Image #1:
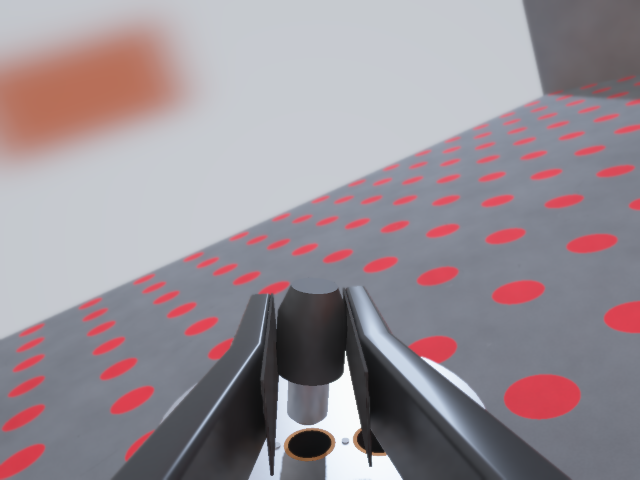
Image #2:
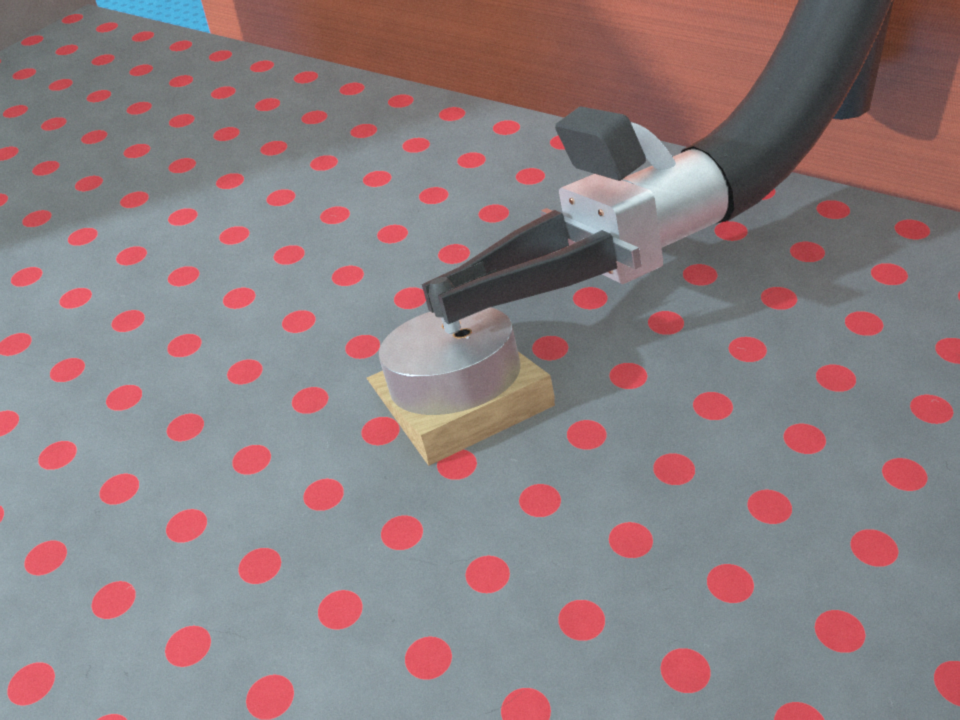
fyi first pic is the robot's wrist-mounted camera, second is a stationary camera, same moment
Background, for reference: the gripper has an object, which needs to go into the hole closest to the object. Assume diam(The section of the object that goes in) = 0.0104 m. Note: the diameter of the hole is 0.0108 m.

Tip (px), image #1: [306, 416]
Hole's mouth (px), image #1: [309, 443]
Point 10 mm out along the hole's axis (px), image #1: [306, 408]
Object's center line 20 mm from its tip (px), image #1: [311, 345]
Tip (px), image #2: [453, 331]
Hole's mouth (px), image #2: [462, 333]
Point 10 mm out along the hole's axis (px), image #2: [459, 319]
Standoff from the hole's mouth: 3.9 mm
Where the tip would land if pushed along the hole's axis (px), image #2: [455, 336]
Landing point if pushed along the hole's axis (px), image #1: [308, 430]

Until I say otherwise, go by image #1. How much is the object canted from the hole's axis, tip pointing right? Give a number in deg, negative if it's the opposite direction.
-7.0

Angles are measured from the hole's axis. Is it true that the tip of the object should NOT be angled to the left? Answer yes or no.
yes

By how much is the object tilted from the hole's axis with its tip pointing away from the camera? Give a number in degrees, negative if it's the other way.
0.6

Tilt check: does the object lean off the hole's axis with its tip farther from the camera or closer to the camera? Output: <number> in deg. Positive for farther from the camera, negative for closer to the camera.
0.6

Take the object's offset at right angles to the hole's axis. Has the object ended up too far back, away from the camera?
Yes

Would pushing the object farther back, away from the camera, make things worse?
Yes

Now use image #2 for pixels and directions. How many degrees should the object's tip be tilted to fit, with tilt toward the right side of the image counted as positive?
-2.1°

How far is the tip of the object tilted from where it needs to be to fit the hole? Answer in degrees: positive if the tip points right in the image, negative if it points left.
+2.1°

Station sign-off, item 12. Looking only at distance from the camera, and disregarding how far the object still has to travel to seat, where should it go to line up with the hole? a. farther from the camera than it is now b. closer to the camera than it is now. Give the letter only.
a

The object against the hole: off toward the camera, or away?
toward the camera
